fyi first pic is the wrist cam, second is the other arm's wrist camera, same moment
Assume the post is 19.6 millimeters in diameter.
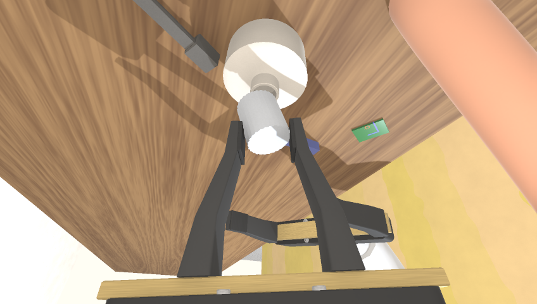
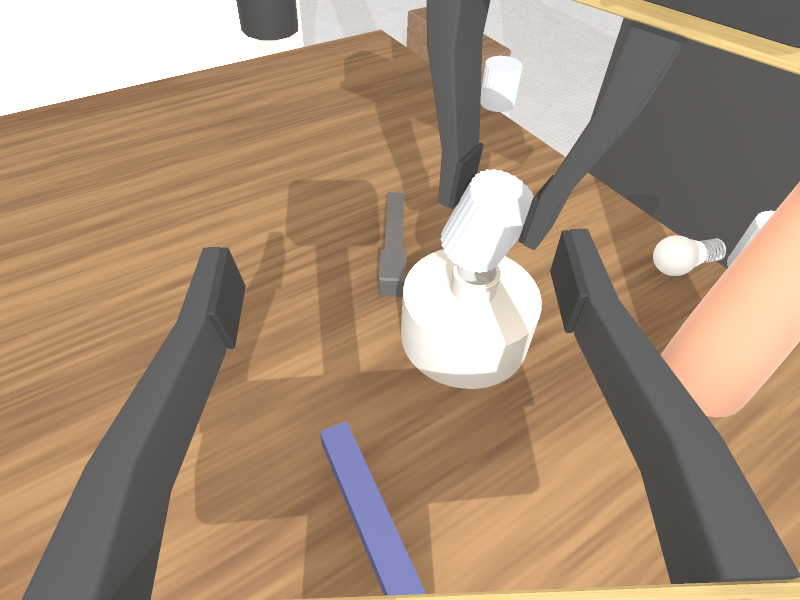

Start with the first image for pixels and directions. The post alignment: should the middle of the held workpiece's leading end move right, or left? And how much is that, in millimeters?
Right, 4.6 mm
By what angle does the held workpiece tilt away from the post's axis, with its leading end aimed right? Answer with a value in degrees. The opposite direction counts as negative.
-17.7
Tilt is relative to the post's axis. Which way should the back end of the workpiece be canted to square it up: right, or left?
It should be canted left.
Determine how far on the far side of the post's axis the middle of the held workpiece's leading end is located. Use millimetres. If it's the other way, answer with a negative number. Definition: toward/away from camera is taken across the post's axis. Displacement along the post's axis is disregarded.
-0.1
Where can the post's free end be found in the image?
(264, 94)
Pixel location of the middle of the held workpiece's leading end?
(256, 106)
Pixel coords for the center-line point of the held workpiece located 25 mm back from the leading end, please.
(267, 135)
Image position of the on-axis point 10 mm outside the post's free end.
(264, 105)
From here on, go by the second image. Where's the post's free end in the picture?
(476, 270)
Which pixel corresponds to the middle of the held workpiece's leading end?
(471, 245)
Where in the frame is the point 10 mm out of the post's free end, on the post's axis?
(480, 252)
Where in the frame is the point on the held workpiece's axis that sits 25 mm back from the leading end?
(498, 204)
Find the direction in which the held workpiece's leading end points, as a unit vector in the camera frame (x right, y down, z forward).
[-0.28, 0.50, 0.82]
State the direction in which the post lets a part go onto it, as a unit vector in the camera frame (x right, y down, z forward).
[-0.04, 0.67, 0.75]
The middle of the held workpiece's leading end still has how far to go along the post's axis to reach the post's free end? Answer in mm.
11.0 mm
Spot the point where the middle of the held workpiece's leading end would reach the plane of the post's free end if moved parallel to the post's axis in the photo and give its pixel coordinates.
(467, 265)
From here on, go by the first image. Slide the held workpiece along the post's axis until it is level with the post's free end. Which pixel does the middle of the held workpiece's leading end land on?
(257, 94)
